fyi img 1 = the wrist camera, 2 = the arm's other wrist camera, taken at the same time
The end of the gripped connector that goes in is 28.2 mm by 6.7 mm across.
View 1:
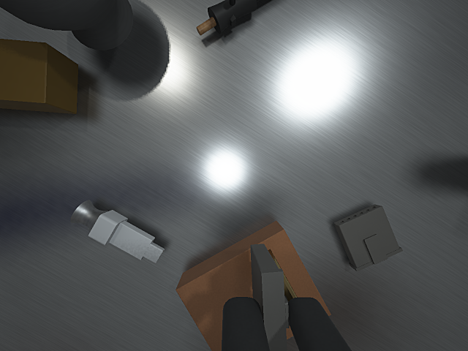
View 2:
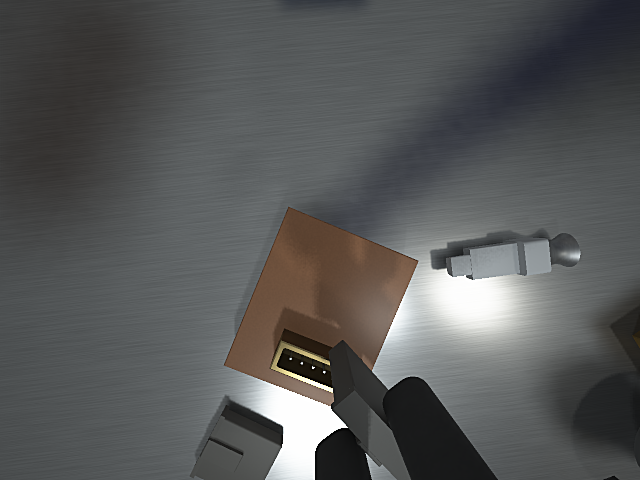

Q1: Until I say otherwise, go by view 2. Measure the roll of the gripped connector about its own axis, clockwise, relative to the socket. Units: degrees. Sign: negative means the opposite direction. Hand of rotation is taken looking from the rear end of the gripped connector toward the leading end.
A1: 26
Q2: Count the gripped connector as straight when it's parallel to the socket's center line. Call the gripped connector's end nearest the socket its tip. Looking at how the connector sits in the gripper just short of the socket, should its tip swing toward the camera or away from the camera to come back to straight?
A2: Its tip should swing 2° away from the camera.
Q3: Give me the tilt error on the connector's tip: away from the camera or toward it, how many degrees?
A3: Toward the camera, 2°
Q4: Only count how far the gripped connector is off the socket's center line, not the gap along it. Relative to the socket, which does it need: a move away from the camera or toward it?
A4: toward
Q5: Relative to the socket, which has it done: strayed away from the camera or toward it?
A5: away
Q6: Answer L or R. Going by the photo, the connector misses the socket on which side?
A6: R
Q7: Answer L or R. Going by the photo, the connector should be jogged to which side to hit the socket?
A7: L
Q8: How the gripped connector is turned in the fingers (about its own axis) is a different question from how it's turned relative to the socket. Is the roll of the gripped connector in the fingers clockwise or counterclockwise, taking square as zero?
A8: counterclockwise
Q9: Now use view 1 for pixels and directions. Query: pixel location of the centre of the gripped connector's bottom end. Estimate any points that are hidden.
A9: (258, 274)
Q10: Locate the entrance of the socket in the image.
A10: (281, 293)
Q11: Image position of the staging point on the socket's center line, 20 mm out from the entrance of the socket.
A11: (295, 325)
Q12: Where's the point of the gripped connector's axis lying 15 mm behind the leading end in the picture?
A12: (265, 292)
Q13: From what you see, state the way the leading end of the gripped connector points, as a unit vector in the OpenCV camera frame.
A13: [-0.06, -0.01, 1.00]
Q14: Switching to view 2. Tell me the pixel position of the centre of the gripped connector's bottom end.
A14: (362, 374)
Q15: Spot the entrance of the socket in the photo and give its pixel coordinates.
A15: (318, 372)
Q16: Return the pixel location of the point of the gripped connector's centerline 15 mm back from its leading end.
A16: (371, 403)
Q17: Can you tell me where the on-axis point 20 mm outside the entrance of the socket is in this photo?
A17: (320, 409)
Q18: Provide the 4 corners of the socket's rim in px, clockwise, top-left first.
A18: (283, 347), (361, 377), (353, 396), (275, 366)
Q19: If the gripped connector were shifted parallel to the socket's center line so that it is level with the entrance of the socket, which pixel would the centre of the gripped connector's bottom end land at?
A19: (361, 373)
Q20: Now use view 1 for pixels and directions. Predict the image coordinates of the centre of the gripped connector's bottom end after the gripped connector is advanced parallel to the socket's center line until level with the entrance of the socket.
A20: (258, 273)
